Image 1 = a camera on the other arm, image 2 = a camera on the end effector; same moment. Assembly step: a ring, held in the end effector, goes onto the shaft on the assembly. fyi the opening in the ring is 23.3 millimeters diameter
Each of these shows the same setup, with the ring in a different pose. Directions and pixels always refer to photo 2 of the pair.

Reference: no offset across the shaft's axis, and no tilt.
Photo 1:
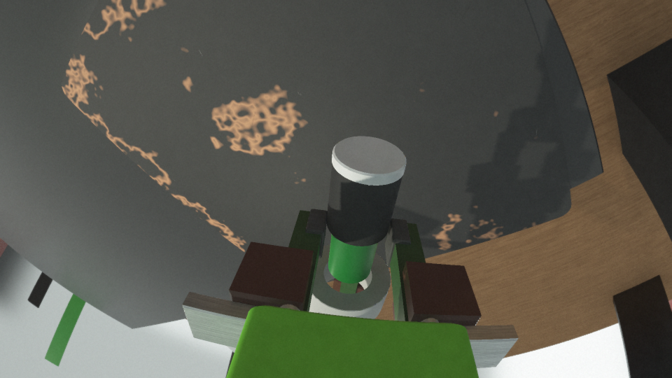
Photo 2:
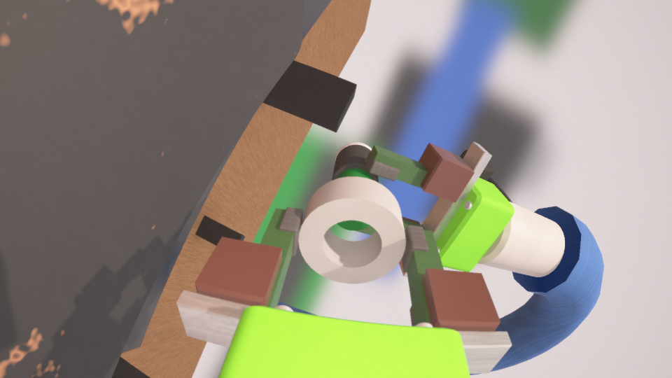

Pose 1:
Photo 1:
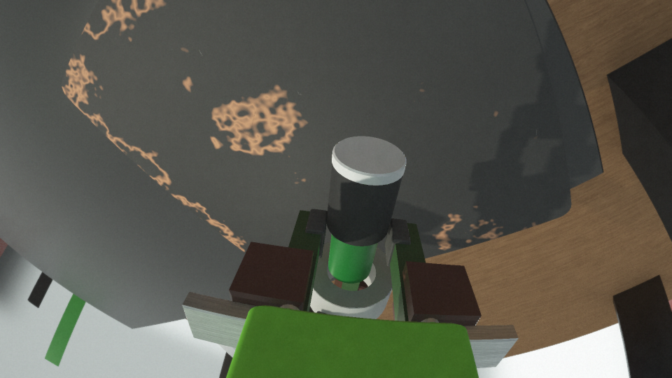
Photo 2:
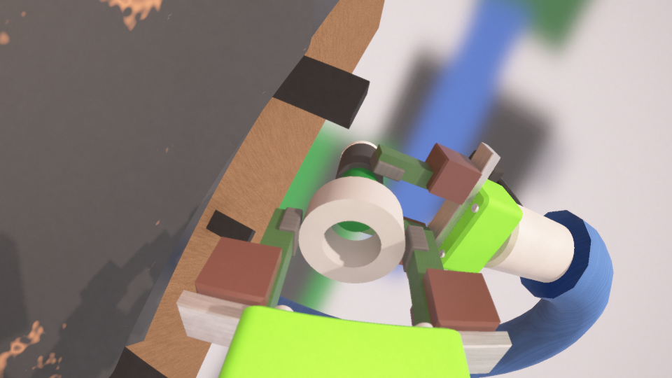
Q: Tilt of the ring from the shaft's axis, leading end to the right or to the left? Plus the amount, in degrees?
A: 0 deg
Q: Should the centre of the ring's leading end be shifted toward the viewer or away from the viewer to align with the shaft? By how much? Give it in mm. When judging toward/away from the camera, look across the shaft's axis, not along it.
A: toward, 1.4 mm
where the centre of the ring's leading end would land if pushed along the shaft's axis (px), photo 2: (355, 216)

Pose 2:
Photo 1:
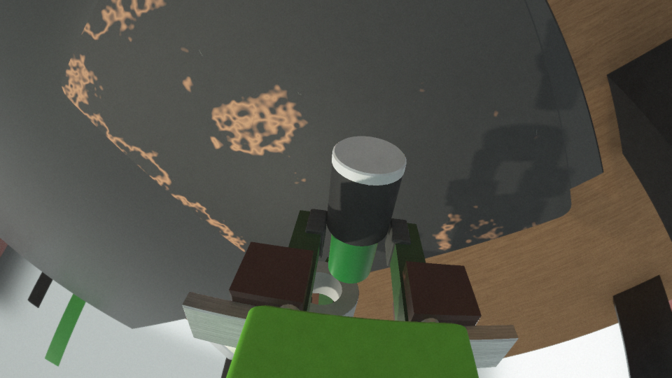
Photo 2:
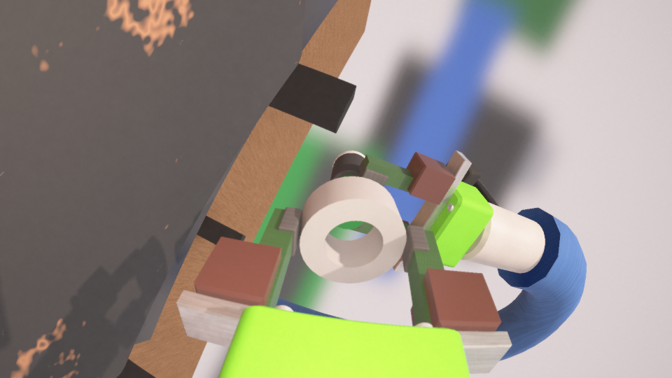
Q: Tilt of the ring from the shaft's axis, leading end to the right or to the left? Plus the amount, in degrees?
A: left, 7 deg
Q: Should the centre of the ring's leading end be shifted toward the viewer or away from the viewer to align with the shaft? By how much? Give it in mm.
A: away, 13.1 mm
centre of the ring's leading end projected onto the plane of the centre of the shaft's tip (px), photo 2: (351, 191)

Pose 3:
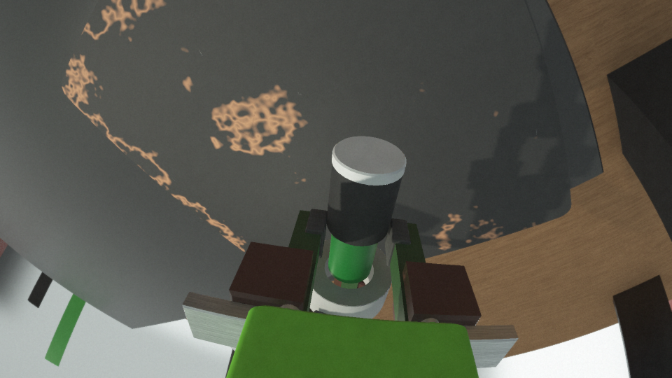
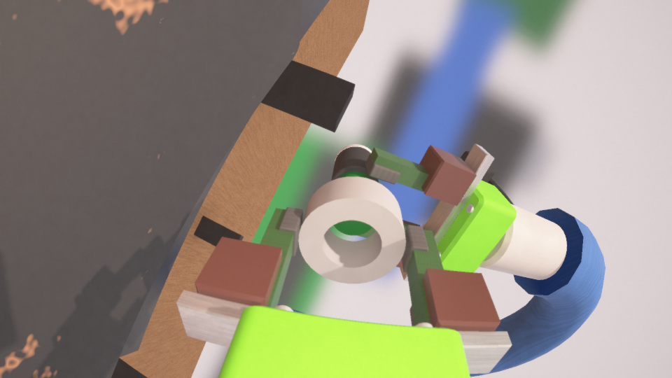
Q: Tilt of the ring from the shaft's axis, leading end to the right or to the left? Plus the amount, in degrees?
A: 0 deg
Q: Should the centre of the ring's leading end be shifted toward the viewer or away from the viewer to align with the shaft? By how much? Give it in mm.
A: toward, 0.1 mm
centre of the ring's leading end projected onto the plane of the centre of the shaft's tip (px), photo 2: (353, 217)

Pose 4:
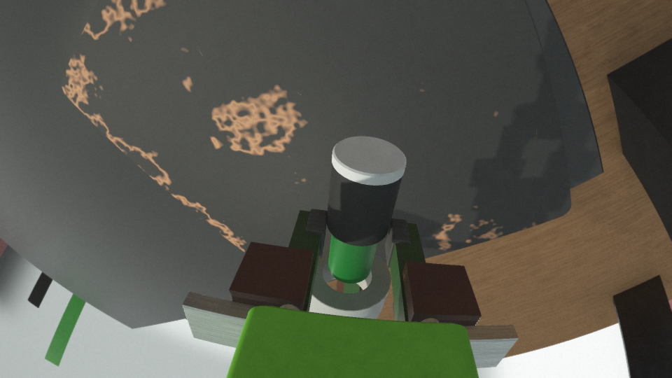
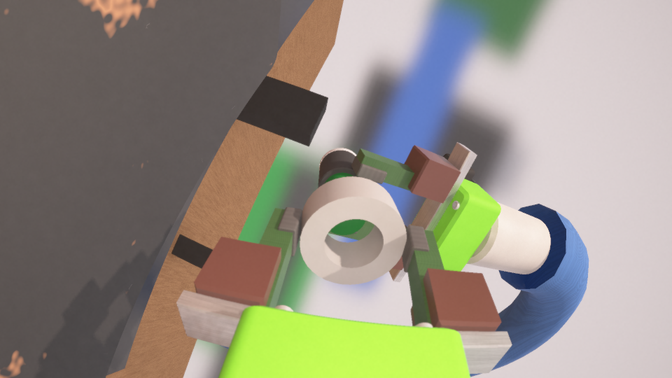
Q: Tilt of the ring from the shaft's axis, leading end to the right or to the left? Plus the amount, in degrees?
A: left, 2 deg
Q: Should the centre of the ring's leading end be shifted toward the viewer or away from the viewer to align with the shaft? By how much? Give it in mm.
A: toward, 0.5 mm
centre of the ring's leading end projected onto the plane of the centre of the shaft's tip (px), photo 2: (349, 217)
